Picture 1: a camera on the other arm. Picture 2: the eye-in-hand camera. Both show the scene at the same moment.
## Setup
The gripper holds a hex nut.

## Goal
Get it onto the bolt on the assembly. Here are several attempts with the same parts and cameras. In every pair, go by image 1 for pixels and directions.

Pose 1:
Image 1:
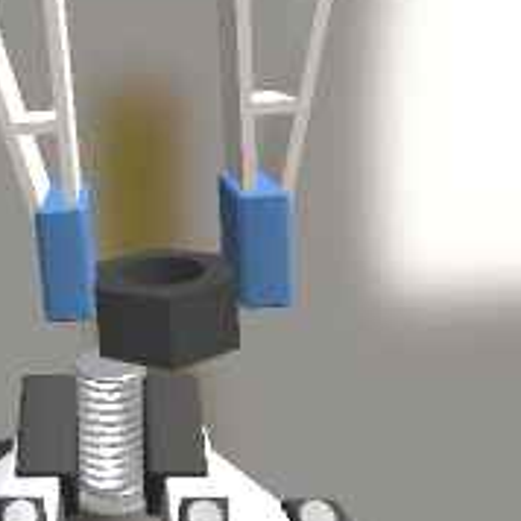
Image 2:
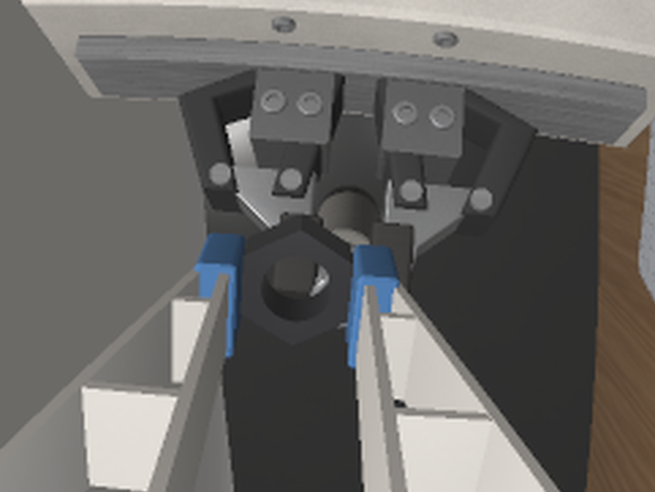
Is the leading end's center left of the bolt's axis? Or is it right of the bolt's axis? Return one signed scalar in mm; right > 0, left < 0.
8.8

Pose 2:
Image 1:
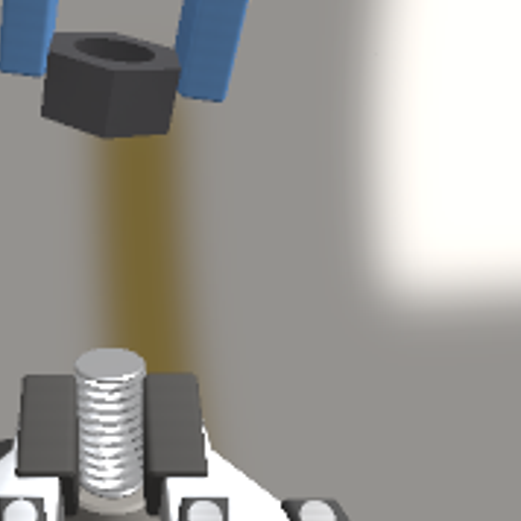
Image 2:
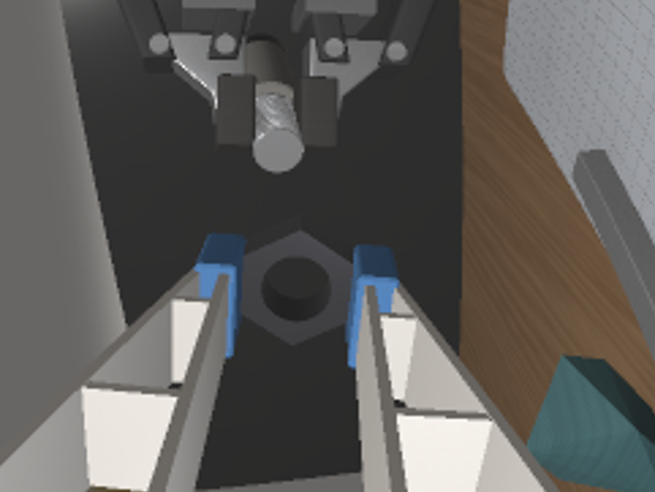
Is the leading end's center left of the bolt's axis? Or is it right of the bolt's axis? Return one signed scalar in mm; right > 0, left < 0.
0.0
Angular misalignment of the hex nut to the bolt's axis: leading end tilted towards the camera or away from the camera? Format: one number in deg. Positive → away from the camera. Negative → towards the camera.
14

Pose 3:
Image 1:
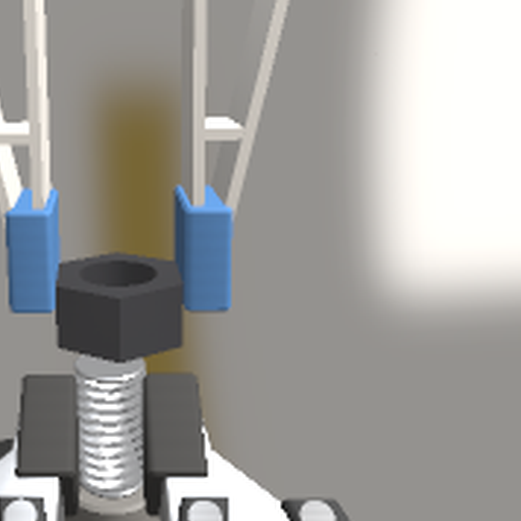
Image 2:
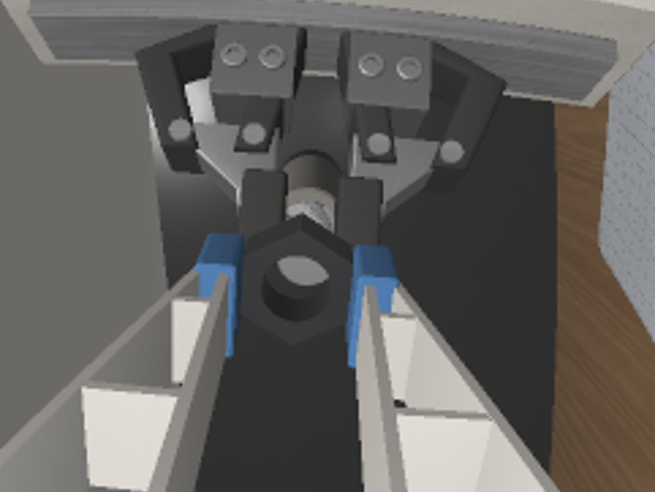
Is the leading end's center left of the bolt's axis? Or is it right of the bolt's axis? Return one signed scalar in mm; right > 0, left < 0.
1.6
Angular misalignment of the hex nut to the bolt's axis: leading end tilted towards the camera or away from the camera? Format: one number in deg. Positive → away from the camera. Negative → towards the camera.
0

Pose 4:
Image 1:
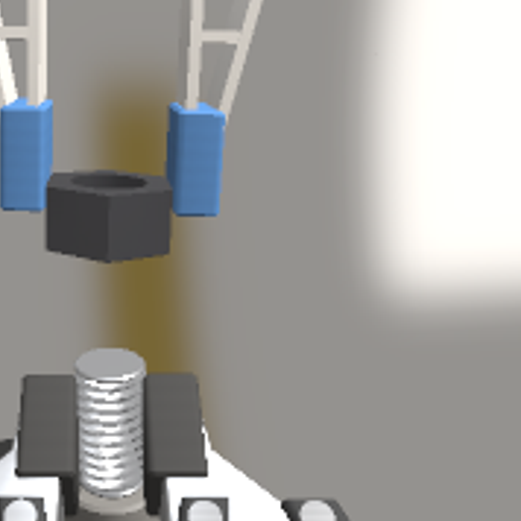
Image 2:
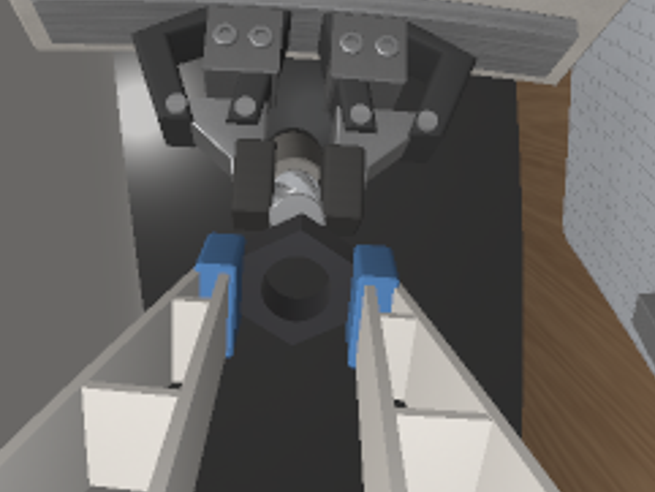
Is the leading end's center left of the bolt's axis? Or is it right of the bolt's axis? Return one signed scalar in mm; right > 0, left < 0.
-0.1
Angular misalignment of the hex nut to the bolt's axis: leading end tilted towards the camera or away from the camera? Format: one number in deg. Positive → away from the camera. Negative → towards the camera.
-1

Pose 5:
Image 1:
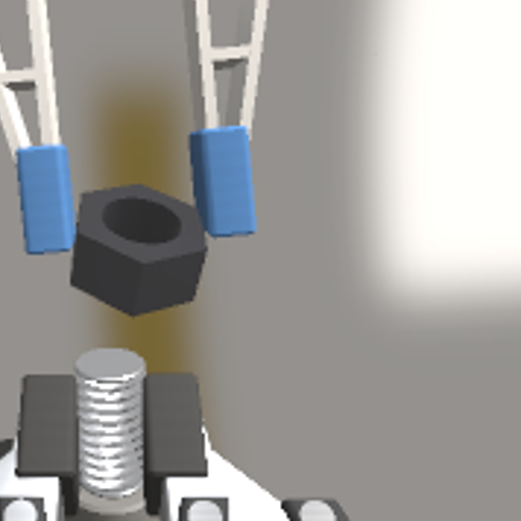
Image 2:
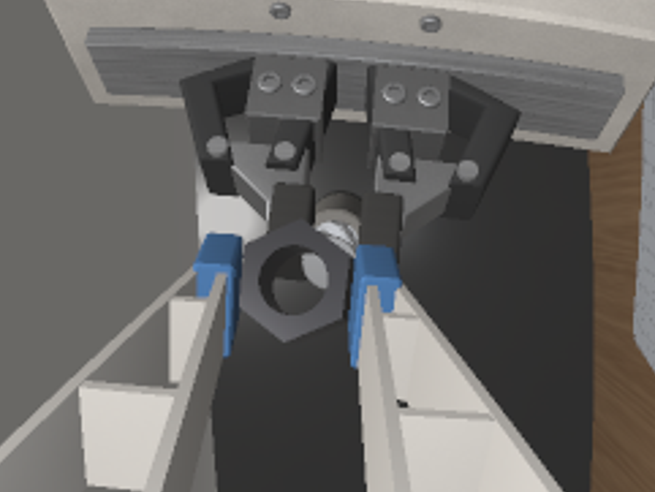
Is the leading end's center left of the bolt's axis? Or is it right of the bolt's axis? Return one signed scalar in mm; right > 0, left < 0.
3.7
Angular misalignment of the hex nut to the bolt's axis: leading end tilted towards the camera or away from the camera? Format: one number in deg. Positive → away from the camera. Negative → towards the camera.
19
